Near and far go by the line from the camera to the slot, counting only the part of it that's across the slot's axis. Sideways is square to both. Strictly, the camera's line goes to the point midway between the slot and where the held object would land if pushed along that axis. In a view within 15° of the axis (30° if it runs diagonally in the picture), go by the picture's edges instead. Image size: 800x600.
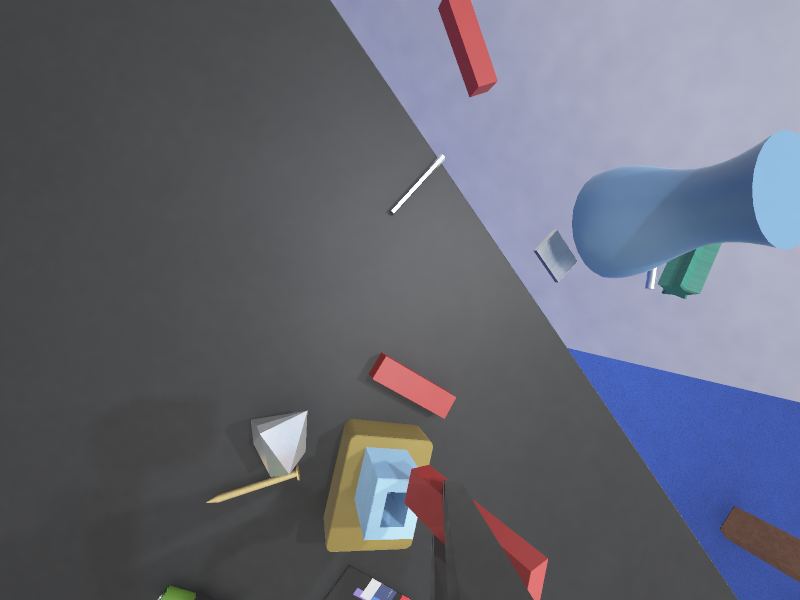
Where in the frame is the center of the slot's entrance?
(395, 509)
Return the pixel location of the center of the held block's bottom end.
(416, 483)
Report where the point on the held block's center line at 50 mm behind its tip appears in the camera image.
(502, 560)
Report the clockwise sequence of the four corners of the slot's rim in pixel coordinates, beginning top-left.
(387, 492), (411, 492), (404, 526), (379, 527)
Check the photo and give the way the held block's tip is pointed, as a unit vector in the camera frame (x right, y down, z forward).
[-0.61, -0.11, 0.79]
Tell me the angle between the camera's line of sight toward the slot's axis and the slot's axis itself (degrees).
41 degrees
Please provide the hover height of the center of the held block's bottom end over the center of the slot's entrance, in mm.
8.0 mm
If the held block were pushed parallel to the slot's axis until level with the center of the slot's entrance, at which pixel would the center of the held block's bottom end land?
(411, 473)
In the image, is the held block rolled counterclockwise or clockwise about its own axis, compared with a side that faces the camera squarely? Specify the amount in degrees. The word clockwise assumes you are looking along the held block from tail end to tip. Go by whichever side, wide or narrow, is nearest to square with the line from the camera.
counterclockwise, 36 degrees
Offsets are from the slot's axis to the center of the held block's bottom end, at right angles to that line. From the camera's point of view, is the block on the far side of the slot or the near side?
The near side
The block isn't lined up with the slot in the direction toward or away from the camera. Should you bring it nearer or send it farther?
Farther
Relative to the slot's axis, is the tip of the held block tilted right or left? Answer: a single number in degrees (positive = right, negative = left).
-16
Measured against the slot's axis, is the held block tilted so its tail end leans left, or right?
right
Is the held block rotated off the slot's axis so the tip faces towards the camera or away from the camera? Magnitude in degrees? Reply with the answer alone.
towards, 12 degrees
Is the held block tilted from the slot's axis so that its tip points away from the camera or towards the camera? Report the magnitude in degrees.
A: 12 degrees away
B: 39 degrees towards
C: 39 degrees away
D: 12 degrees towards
D
